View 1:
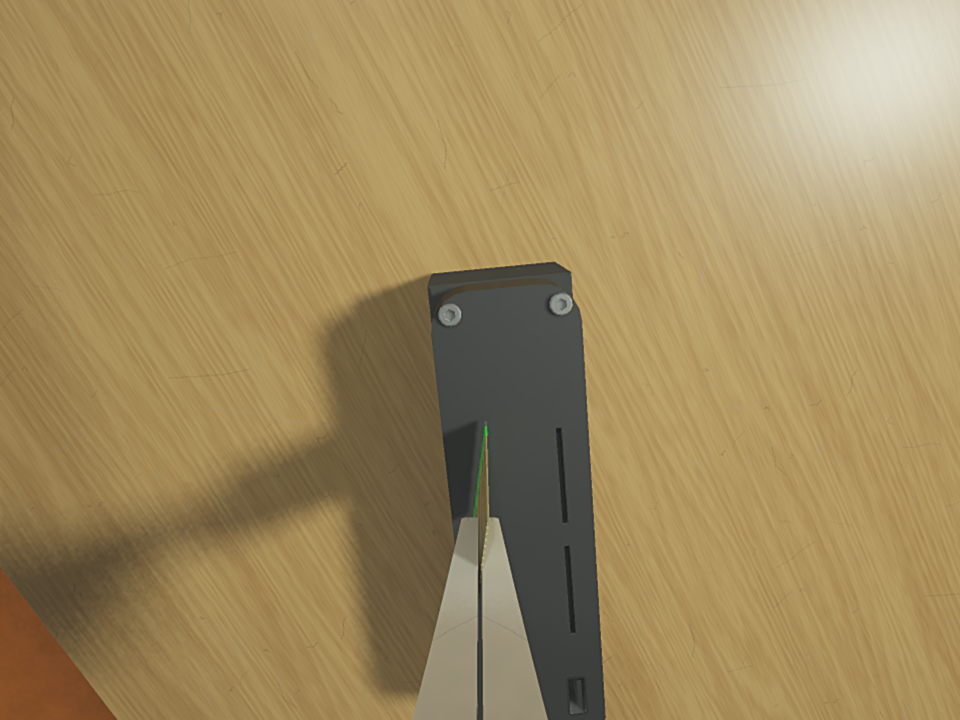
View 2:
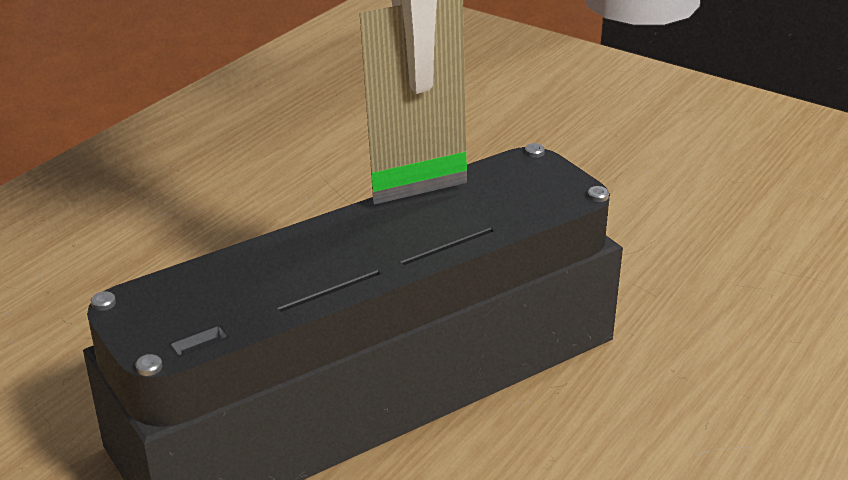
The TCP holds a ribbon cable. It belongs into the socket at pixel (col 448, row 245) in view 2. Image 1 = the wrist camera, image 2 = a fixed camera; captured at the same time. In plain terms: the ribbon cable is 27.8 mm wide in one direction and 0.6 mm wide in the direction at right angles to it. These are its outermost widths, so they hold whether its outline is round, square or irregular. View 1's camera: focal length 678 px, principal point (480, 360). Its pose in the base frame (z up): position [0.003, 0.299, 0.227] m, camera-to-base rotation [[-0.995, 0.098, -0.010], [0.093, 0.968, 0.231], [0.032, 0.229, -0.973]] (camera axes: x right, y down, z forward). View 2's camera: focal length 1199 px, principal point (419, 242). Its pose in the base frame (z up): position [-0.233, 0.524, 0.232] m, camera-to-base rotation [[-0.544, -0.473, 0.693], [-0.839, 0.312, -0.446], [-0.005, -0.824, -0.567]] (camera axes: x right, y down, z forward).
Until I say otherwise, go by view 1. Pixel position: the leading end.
(479, 468)

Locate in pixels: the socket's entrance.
(561, 476)

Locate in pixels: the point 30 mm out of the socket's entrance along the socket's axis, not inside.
(580, 527)

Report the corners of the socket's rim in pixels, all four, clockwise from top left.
(556, 428), (560, 428), (567, 523), (562, 523)

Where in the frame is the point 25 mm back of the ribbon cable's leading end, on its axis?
(479, 511)

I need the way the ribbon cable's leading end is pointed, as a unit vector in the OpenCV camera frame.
[0.00, -0.25, 0.97]

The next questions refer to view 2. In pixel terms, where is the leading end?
(420, 192)

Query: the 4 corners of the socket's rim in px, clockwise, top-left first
(401, 261), (490, 228), (493, 230), (404, 264)

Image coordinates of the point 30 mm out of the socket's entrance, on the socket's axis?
(449, 147)

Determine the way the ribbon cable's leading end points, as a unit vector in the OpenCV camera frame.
[0.04, 0.83, 0.55]

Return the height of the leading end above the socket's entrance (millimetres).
2.7

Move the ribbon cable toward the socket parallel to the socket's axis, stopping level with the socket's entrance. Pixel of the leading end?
(420, 201)

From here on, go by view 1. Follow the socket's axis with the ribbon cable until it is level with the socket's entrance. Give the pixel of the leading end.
(479, 465)

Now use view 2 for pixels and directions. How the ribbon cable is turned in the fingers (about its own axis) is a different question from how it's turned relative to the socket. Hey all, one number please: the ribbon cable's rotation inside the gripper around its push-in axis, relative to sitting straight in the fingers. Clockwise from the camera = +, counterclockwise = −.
7°

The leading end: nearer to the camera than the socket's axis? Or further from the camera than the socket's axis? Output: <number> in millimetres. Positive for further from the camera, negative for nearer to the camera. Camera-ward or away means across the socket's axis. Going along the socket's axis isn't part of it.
22.0

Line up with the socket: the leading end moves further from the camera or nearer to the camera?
Nearer

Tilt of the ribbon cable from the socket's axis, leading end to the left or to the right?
Right

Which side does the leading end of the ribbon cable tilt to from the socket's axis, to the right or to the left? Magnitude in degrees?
2° right

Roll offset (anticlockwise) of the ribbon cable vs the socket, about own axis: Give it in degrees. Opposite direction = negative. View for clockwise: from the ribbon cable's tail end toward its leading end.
-12

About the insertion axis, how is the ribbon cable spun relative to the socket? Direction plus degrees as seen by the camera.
CW 12°
